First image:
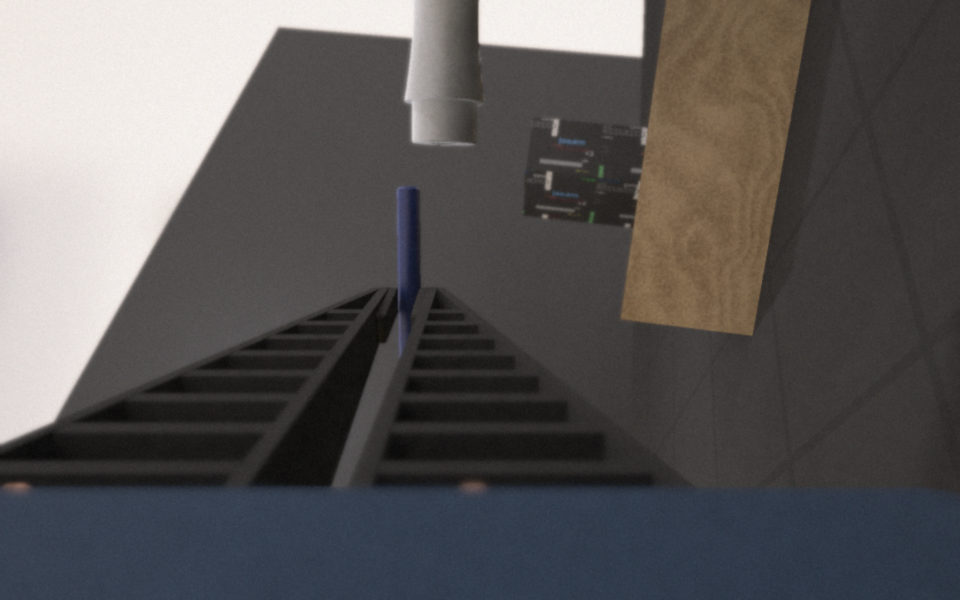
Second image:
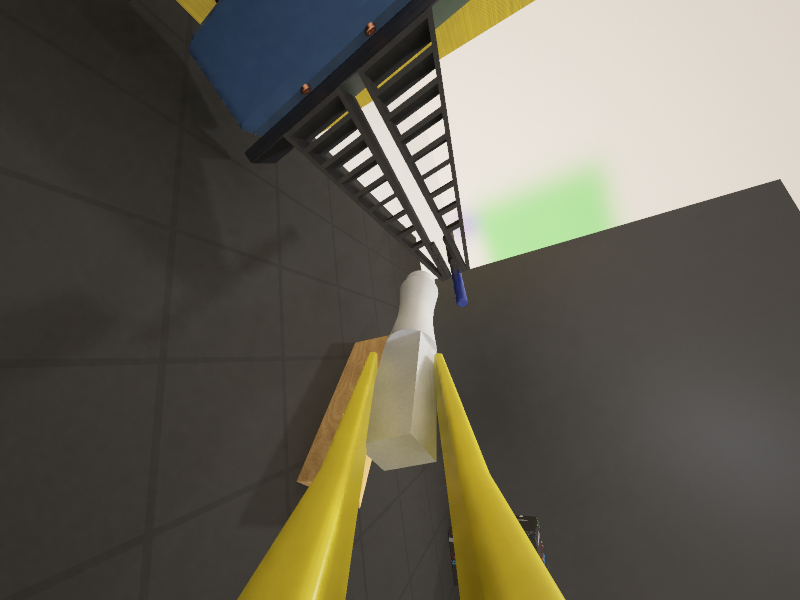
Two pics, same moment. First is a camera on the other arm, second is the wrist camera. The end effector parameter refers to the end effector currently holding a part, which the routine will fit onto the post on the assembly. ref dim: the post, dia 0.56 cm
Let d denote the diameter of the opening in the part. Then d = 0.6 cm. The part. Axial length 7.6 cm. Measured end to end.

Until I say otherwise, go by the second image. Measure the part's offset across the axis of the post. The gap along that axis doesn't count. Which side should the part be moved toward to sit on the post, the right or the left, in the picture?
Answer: right
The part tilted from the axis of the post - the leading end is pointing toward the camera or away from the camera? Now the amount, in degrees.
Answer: 4 deg away
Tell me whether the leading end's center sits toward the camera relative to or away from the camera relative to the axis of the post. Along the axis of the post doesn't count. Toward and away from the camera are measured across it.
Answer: toward
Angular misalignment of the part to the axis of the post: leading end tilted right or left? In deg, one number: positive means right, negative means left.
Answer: 3
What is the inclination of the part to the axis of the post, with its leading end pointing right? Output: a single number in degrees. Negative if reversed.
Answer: 3
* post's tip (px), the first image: (408, 187)
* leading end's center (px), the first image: (444, 143)
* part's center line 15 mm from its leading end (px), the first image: (445, 67)
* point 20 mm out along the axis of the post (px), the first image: (407, 103)
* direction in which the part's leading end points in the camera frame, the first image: [-0.02, 0.98, 0.19]
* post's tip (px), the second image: (462, 303)
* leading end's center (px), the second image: (420, 283)
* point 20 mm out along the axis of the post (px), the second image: (467, 330)
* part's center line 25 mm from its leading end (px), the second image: (415, 315)
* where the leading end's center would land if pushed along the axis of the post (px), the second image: (420, 275)
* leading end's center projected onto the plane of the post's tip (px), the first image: (444, 178)
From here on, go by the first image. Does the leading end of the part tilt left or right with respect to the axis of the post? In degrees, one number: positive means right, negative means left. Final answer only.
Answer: -1
